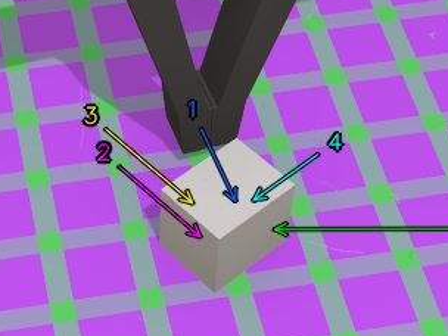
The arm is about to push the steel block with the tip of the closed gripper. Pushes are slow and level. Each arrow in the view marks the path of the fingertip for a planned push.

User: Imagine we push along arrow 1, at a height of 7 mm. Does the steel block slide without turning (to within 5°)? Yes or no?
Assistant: No
